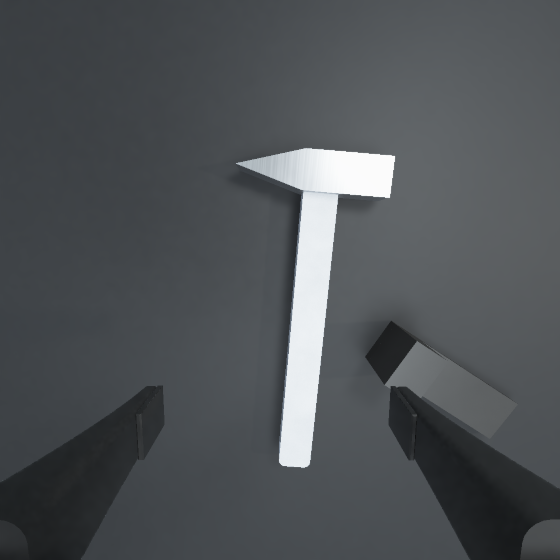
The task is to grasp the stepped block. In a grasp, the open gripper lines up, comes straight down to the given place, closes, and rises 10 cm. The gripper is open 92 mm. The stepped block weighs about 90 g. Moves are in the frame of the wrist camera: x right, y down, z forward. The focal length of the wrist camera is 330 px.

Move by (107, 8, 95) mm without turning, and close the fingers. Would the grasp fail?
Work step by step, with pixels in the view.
Open fingertips: (366, 364) and (498, 364)
Their height above the table: 58 mm
Way in: clear.
Between the pads: nothing. They close 5 mm short of it.
Answer: Yes.
